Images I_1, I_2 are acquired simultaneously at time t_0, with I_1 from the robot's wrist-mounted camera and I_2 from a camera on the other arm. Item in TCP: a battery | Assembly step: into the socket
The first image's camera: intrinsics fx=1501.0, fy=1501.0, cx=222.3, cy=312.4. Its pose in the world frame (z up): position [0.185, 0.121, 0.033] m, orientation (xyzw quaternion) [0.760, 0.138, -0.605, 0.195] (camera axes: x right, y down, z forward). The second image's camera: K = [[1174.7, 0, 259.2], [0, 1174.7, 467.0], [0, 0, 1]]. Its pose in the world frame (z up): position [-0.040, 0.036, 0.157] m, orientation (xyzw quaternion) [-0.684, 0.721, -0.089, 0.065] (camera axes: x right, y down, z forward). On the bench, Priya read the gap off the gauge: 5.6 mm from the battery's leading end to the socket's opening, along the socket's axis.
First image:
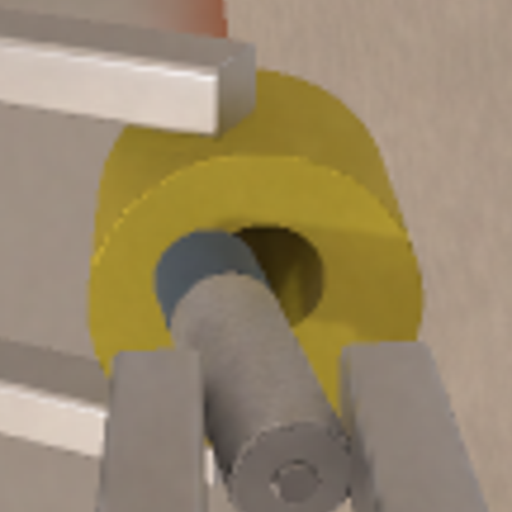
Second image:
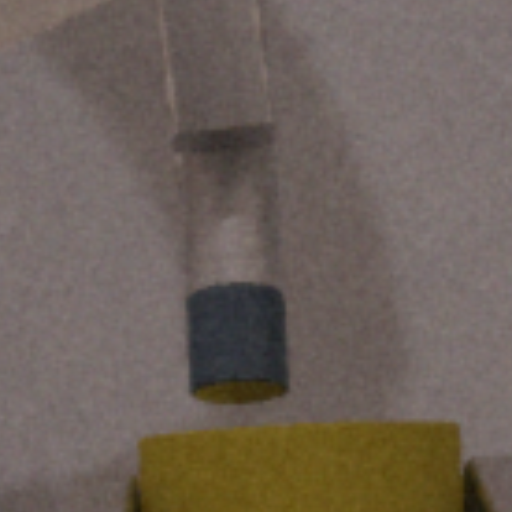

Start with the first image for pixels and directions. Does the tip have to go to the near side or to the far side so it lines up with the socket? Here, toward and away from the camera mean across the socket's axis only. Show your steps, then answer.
The first image: tip at (205, 276), socket at (264, 280)
The second image: tip at (239, 393), socket at (265, 434)
Let g be the gap along the axis, d the offset away from the first image's camera, and s the offset to the right in the first image
s ≈ -8.1 mm
In the first image it looks -1.6 mm out along the axis: 0.45 g + 0.89 d + 0.04 s = -1.6
In the second image it looks 5.9 mm out along the axis: 1.0 g - 0.05 s = 5.9
Solving: g = 5.5 mm, d = -4.2 mm
=> far side
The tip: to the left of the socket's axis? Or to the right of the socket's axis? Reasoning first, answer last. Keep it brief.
Tip at (205, 276), socket at (264, 280)
Gap along the axis ≈ 5.6 mm
Pushed straight in, it lands at (204, 258)
Its miss has a component of 57.9 px left
Scale that way ≈ 7.19 px/mm
Offset = 57.9 / 7.19 = 8.1 mm
=> left
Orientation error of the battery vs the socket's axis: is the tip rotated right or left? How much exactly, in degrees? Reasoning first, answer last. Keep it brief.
Tip at (205, 276)
50 mm back along its center line: (293, 479)
If it were straight, that would be at (215, 484)
The difference has a component of 78.1 px right
At about 9.43 px/mm, that's 78.1 / 9.43 = 8.3 mm
Its tail end leans asin(8.3 / 50) = 10° that way, so its tip points left
=> left, 10 degrees
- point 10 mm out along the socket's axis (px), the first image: (268, 313)
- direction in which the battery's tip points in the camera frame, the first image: [-0.20, -0.45, 0.87]
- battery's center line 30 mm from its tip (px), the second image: (230, 196)
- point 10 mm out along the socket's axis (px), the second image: (262, 367)
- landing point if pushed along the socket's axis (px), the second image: (241, 432)
